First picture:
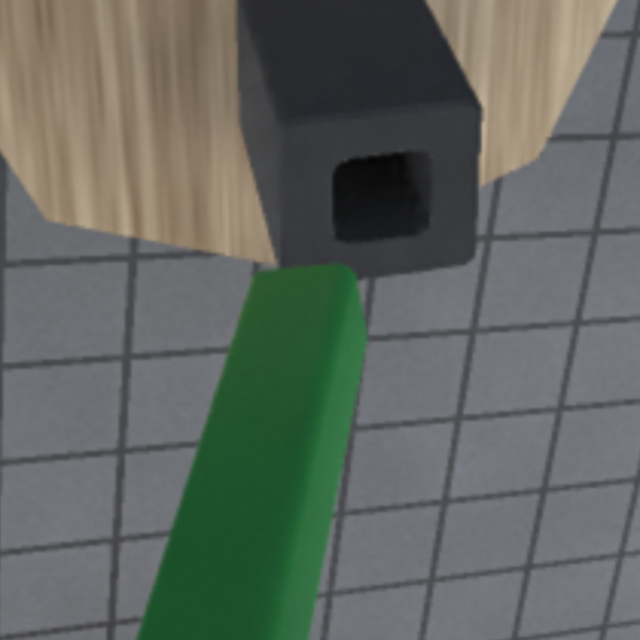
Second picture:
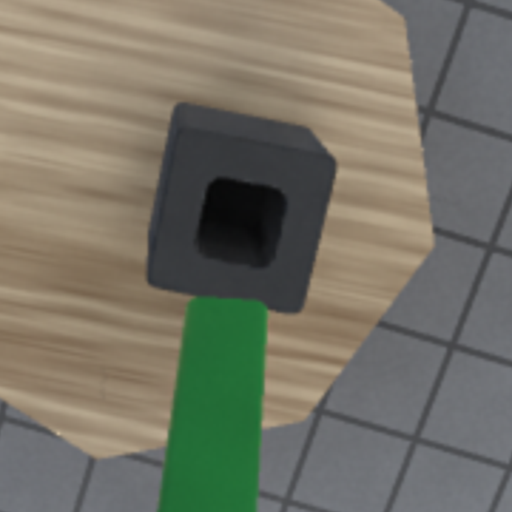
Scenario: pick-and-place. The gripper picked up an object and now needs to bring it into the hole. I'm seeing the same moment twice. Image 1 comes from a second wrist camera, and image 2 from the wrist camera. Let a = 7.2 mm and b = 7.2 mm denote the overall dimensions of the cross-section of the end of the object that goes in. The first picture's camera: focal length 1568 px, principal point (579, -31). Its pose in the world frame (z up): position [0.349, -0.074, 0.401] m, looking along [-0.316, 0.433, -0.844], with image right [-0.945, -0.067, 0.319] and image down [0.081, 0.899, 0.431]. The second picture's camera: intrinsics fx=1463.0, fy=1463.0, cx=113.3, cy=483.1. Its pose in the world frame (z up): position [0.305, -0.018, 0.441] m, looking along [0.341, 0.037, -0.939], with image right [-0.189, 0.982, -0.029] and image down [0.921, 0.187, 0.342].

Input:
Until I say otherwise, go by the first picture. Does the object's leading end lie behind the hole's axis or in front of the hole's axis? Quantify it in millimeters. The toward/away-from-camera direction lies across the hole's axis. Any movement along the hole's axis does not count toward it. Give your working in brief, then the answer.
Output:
Tip at (310, 306), hole at (382, 198)
Gap along the axis ≈ 12.1 mm
Pushed straight in, it lands at (282, 207)
Its miss has a component of 24.5 px toward the viewer
Scale that way ≈ 10.78 px/mm
Offset = 24.5 / 10.78 = 2.3 mm
=> 2.3 mm in front
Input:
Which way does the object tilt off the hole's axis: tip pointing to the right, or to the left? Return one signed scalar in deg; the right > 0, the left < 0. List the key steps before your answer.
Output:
Tip at (310, 306)
20 mm back along its center line: (255, 521)
If it were straight, that would be at (371, 519)
The difference has a component of 110.4 px to the left
At about 18.14 px/mm, that's 110.4 / 18.14 = 6.1 mm
Its back end leans asin(6.1 / 20) = 18° that way, so its tip points to the right
=> 18
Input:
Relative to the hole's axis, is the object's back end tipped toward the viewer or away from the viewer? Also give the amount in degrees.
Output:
6° toward
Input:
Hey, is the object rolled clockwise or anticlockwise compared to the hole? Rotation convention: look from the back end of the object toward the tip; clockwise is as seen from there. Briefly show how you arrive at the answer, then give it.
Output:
Across its tip, its midline runs from (264, 310) to (356, 302)
Matched to the hole, that would run from (264, 304) to (356, 309)
So it's rolled about 10° anticlockwise
=> anticlockwise
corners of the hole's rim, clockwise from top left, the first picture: (332, 161), (433, 149), (430, 233), (332, 247)
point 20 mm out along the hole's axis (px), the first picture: (447, 367)
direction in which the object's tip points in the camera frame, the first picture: [0.00, -0.41, 0.91]
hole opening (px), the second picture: (240, 223)
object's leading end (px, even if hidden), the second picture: (225, 331)
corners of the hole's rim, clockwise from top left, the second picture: (209, 174), (290, 190), (271, 271), (192, 255)
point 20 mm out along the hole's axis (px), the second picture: (253, 266)
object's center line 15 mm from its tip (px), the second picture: (216, 430)
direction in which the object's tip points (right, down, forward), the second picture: [0.11, -0.62, 0.78]
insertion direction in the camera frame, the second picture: [0.03, -0.34, 0.94]
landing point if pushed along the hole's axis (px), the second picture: (220, 300)
